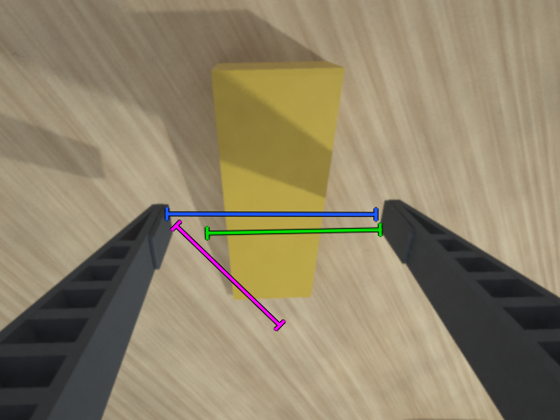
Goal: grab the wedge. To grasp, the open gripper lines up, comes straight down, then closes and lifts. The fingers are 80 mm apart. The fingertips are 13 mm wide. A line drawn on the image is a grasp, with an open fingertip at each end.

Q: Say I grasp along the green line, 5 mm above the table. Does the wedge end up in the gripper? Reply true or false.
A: true
